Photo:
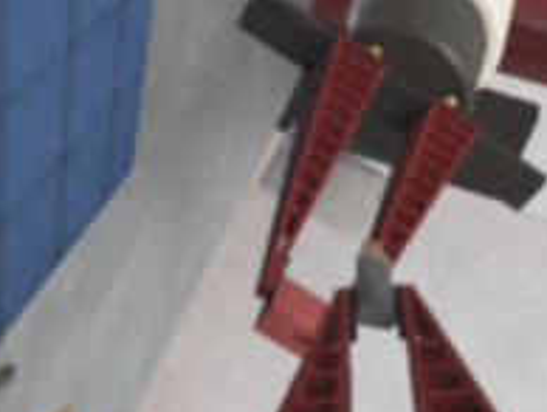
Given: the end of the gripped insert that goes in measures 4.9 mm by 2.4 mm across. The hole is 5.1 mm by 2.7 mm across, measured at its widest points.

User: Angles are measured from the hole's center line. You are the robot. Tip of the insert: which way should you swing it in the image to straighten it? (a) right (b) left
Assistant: a
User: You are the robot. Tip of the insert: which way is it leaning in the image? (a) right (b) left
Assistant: b
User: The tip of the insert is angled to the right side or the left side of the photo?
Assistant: It is angled to the left side.
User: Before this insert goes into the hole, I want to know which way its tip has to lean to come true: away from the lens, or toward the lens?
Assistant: Toward the lens
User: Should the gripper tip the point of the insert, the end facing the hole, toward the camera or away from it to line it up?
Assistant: Toward the camera
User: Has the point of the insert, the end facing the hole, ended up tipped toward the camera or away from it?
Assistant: Away from it
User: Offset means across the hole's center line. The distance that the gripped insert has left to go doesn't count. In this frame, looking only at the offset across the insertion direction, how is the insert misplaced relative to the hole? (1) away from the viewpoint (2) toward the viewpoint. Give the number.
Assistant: 2
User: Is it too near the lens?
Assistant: Yes
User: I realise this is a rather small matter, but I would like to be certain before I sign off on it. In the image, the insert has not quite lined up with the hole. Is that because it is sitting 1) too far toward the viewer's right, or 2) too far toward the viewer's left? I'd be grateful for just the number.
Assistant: 1
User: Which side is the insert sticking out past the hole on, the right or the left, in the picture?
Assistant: right
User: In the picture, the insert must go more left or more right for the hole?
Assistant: More left
